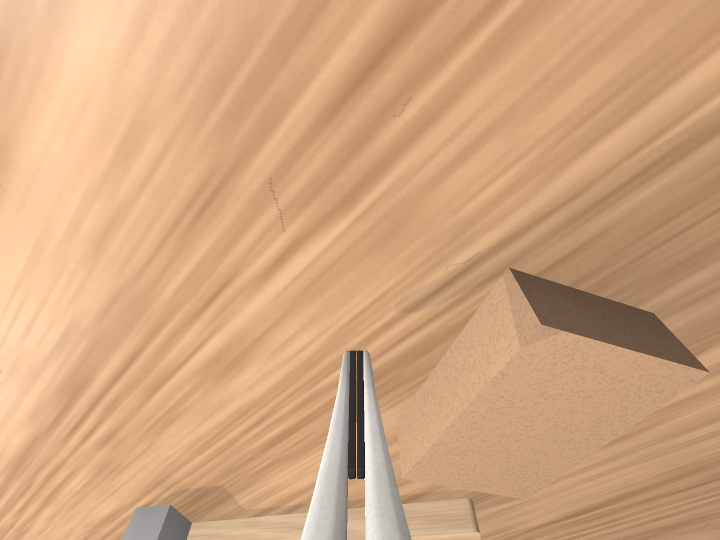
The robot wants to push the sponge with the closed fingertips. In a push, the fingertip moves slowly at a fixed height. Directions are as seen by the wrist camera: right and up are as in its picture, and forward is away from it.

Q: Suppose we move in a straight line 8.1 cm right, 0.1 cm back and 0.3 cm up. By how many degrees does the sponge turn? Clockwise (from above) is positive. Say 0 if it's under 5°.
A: 36

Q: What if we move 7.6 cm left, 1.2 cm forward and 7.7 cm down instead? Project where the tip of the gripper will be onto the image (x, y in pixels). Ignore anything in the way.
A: (171, 535)

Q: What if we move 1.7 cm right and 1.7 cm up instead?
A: (400, 309)

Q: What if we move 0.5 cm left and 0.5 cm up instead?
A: (344, 342)
